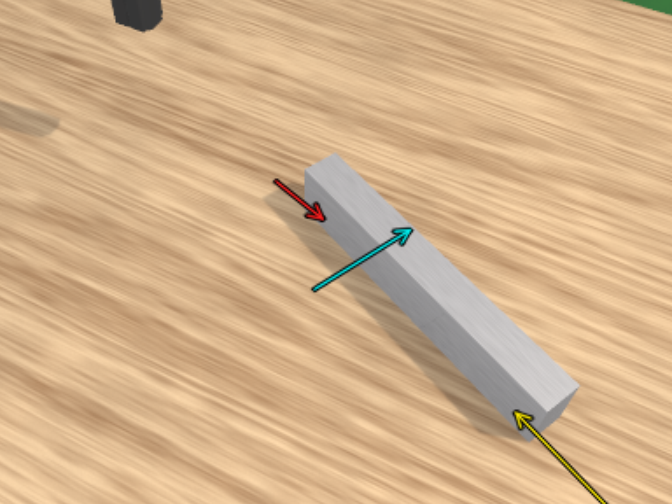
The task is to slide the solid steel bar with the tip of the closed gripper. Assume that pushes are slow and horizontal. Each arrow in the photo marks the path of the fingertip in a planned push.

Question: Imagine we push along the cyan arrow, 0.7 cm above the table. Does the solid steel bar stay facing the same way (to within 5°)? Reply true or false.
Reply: false
